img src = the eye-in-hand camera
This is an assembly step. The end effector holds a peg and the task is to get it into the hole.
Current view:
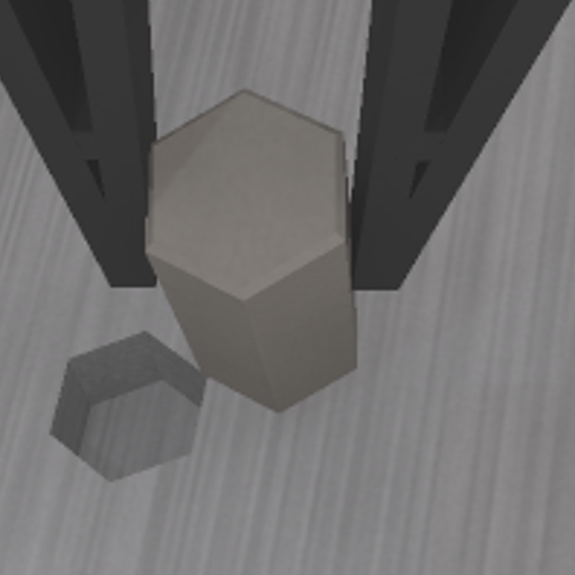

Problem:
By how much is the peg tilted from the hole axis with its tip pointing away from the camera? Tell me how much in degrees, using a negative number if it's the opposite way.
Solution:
+8
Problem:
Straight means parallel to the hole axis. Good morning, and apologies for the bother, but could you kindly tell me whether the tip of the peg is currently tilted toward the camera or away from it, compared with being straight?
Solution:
Away
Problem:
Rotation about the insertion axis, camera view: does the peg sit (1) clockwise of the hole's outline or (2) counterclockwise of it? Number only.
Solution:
2
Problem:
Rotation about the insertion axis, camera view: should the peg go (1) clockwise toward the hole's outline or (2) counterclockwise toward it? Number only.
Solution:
1
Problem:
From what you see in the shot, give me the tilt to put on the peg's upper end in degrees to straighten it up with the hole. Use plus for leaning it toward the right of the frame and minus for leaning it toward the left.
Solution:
3°
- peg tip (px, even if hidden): (279, 330)
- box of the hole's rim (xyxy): [51, 334, 205, 479]
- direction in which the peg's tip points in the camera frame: [0.19, 0.24, 0.95]
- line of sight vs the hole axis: 26°
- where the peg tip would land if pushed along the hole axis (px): (284, 366)
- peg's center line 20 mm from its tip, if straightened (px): (264, 229)
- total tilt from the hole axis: 8°
